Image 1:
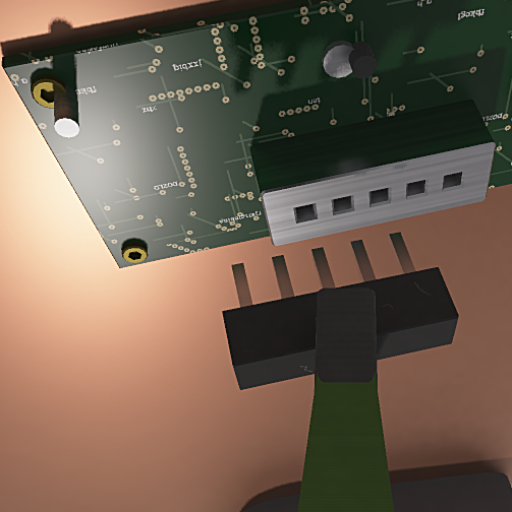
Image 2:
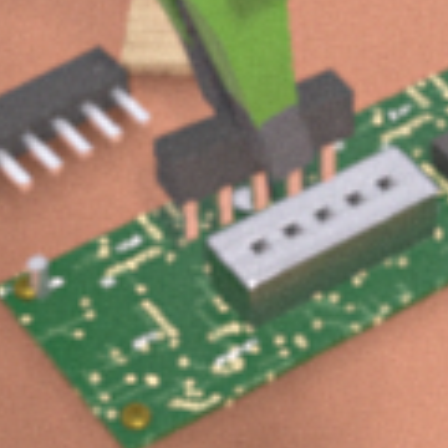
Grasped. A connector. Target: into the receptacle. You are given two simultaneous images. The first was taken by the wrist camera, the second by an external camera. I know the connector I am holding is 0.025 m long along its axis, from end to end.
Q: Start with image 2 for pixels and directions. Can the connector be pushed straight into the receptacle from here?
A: No. Turn the connector 3° anticlockwise, as seen from its back end. Move the connector 1.35 cm to the right and 0.82 cm away from the viewer. Then push it straight in.
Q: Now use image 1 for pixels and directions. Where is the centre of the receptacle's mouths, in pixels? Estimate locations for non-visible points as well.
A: (380, 197)
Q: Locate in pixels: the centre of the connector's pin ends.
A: (317, 252)
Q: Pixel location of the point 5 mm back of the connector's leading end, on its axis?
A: (323, 271)
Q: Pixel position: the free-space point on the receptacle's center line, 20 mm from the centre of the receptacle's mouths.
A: (406, 270)
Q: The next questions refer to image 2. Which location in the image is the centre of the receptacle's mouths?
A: (324, 212)
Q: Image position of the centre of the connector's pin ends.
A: (258, 205)
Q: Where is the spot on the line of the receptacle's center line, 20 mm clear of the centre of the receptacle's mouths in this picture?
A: (322, 143)
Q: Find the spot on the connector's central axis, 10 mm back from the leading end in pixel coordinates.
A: (257, 169)
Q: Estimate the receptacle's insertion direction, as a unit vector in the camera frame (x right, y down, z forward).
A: [-0.02, 0.74, 0.67]
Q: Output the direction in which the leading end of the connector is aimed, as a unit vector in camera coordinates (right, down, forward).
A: [-0.03, 0.75, 0.66]
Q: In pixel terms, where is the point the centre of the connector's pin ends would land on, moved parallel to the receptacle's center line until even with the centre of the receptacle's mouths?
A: (260, 243)
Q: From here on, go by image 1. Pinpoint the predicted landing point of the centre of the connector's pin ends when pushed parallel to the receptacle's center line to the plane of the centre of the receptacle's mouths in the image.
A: (306, 212)
